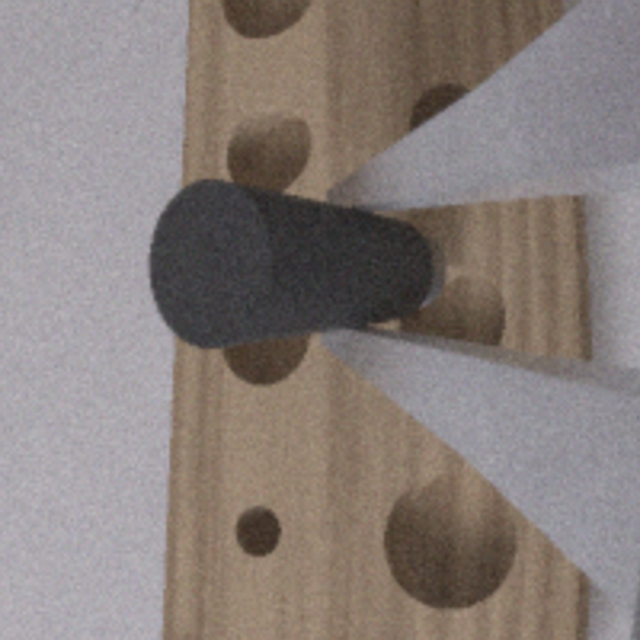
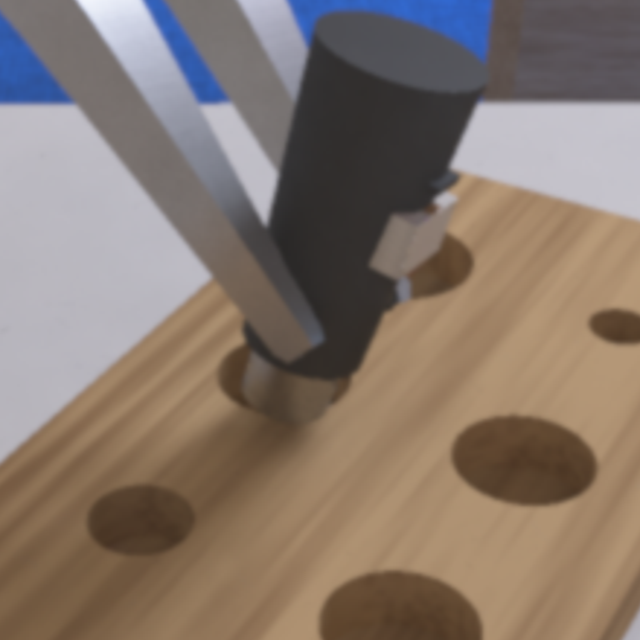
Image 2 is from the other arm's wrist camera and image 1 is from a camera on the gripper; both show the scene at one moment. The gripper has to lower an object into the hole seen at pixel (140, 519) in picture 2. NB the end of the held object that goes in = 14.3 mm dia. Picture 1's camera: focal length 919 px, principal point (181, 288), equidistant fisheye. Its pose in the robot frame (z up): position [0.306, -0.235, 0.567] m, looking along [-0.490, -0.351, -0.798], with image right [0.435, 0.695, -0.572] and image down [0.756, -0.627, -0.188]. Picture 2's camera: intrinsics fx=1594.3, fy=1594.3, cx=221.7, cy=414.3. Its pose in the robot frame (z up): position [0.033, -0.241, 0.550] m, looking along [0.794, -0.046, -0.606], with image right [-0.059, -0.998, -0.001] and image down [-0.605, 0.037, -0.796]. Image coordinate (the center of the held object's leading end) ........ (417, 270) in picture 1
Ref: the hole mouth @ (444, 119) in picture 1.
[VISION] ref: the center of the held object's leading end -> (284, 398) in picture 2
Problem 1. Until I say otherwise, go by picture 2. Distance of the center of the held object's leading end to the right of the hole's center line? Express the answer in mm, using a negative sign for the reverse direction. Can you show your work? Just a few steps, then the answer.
Tip at (284, 398), hole at (140, 519)
Gap along the axis ≈ 3.8 mm
Pushed straight in, it lands at (283, 416)
Its miss has a component of 143.5 px to the right
Scale that way ≈ 6.48 px/mm
Offset = 143.5 / 6.48 = 22.1 mm
Answer: +22.1

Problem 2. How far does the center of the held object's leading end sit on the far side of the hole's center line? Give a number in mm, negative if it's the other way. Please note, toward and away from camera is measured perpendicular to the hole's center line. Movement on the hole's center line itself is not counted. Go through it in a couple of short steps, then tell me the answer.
Picture 2: tip at (284, 398), hole at (140, 519)
Picture 1: tip at (417, 270), hole at (444, 119)
Let g be the gap along the axis, d the offset away from picture 2's camera, and s the offset to the right in picture 2
s ≈ 22.2 mm
In picture 2 it looks 18.2 mm out along the axis: 0.75 g + 0.65 d - 0.04 s = 18.2
In picture 1 it looks -18.1 mm out along the axis: 0.48 g - 0.87 d + 0.09 s = -18.1
Solving: g = 3.7 mm, d = 25.1 mm
Answer: +25.1

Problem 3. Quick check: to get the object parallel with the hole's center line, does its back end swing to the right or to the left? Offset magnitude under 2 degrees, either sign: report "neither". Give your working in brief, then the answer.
Tip at (284, 398)
50 mm back along its center line: (379, 115)
If it were straight, that would be at (292, 112)
The difference has a component of 88.9 px to the right
At about 7.09 px/mm, that's 88.9 / 7.09 = 12.5 mm
Its back end leans asin(12.5 / 50) = 14° that way, so its tip points to the left
Answer: Left

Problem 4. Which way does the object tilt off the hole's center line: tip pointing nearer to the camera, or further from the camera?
Nearer
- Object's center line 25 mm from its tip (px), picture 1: (344, 268)
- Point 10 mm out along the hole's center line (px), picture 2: (138, 467)
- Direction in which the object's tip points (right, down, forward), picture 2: [-0.25, 0.80, 0.55]
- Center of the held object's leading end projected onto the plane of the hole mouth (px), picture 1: (424, 274)

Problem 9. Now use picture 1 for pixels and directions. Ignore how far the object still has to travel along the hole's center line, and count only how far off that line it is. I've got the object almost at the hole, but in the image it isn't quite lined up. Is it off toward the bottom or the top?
bottom

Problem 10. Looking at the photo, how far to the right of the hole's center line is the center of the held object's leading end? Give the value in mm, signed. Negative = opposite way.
-7.3
